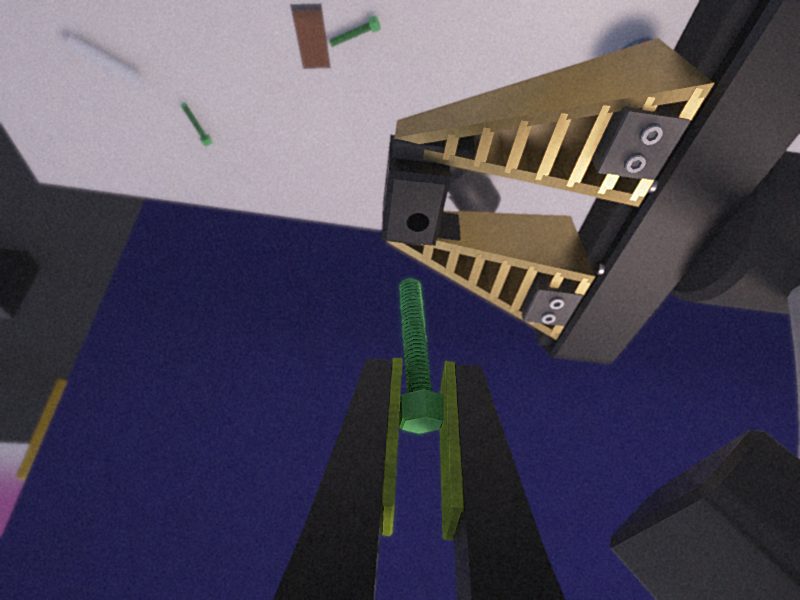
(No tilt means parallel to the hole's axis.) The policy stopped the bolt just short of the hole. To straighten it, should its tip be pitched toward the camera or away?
Its tip should be pitched away from the camera.
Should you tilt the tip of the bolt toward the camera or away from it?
away
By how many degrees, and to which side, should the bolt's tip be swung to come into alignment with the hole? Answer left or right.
3 degrees, right
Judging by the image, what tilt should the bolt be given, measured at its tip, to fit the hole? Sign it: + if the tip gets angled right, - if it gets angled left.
3°
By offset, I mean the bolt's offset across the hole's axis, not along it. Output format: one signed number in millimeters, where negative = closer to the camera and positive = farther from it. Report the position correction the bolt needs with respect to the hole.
1.2
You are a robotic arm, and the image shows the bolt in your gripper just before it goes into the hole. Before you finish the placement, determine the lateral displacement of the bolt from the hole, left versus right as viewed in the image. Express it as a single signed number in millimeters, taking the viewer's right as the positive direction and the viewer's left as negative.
-3.1 mm
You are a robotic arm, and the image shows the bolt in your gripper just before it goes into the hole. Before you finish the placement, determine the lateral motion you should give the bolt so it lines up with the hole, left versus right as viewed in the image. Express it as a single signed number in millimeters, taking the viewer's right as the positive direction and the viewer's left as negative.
+3.1 mm
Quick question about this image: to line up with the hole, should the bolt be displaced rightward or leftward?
It should be displaced rightward.
